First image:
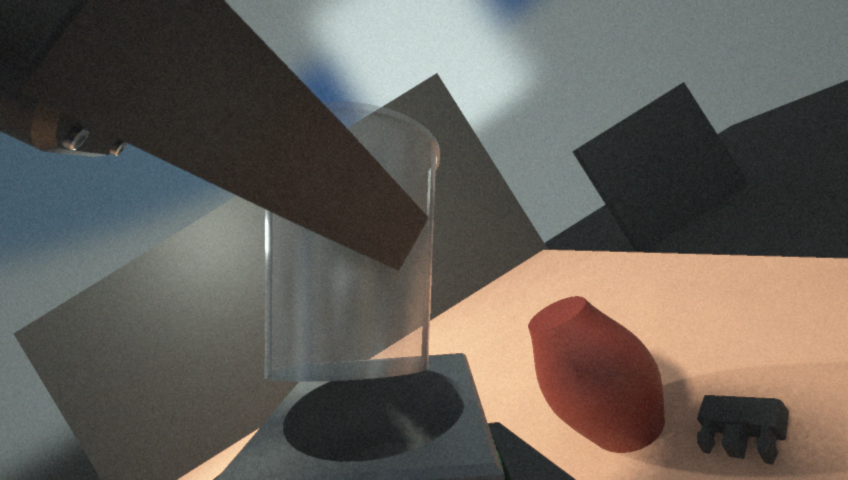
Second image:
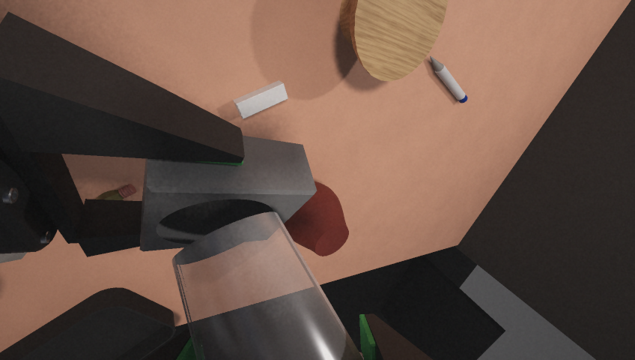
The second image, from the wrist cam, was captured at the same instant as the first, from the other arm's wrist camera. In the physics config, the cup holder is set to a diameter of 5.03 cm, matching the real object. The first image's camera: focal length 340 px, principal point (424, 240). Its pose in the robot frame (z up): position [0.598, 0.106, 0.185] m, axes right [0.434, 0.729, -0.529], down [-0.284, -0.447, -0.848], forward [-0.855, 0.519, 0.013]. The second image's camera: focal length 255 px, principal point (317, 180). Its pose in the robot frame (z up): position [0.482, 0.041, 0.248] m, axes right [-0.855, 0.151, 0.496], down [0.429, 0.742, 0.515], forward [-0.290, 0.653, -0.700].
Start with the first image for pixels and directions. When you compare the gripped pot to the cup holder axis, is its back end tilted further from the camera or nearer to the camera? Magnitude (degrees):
Further, 16 deg
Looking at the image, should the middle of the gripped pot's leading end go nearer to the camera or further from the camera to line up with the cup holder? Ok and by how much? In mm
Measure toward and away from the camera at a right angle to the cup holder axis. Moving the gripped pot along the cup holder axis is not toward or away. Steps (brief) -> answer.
The first image: tip at (350, 370), cup holder at (377, 402)
The second image: tip at (229, 237), cup holder at (220, 224)
Let g be the gap along the axis, d the offset away from the first image's camera, and s the offset to the right in the first image
s ≈ -6.9 mm
In the first image it looks 9.5 mm out along the axis: 0.9 g + 0.44 d + 0.02 s = 9.5
In the second image it looks 3.2 mm across the axis (right is positive): 1.0 d - 0.05 s = 3.2
Solving: g = 9.3 mm, d = 2.9 mm
Answer: Nearer, 2.9 mm
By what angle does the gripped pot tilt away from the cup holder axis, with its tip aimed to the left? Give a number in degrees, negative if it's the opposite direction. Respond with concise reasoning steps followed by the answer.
Tip at (350, 370)
30 mm back along its center line: (352, 268)
If it were straight, that would be at (341, 267)
The difference has a component of 10.0 px to the right
At about 3.41 px/mm, that's 10.0 / 3.41 = 2.9 mm
Its back end leans asin(2.9 / 30) = 6° that way, so its tip points to the left
Answer: 6
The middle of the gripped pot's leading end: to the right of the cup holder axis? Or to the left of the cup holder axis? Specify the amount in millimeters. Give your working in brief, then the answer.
Tip at (350, 370), cup holder at (377, 402)
Gap along the axis ≈ 9.3 mm
Pushed straight in, it lands at (352, 402)
Its miss has a component of 24.5 px to the left
Scale that way ≈ 3.56 px/mm
Offset = 24.5 / 3.56 = 6.9 mm
Answer: Left, 6.9 mm
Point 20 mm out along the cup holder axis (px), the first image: (371, 333)
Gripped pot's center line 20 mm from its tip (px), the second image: (248, 281)
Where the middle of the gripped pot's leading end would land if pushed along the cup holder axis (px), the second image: (227, 217)
